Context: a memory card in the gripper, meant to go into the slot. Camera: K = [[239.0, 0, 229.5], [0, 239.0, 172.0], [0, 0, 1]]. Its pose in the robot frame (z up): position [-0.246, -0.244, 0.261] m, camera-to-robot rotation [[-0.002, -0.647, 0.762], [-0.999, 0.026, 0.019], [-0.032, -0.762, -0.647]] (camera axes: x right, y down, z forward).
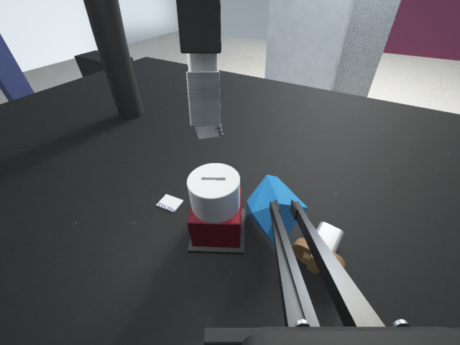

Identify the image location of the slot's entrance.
[213, 178]
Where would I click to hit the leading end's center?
[210, 136]
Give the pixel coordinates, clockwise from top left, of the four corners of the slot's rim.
[201, 177], [225, 177], [225, 180], [200, 179]
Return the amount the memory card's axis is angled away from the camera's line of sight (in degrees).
40.7 degrees
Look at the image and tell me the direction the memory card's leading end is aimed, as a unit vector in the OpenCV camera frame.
[0.11, 0.51, 0.85]
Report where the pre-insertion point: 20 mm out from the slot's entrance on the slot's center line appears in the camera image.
[211, 164]
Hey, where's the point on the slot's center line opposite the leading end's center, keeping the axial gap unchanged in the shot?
[209, 142]
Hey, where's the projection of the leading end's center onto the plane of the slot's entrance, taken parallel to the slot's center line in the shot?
[214, 172]
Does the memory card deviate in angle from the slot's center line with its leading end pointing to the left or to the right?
right
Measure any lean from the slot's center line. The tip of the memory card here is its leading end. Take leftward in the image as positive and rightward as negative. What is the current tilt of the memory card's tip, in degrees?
-6.8°
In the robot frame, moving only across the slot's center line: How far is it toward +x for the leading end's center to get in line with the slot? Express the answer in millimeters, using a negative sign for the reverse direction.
-10
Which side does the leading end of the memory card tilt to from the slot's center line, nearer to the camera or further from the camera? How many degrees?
further, 18.1 degrees
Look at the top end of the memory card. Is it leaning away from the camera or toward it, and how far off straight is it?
Toward the camera, 18.1 degrees
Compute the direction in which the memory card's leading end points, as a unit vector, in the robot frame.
[0.32, -0.08, -0.94]
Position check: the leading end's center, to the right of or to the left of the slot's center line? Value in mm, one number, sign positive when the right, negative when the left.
2
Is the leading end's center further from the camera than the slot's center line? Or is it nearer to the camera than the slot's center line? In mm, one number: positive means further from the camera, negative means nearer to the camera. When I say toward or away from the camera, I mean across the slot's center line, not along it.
10
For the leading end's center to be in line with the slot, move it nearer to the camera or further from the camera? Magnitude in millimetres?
nearer, 10 mm
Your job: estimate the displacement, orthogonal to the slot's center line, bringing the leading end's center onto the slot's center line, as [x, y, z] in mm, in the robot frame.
[-10.1, 0.8, 0.0]
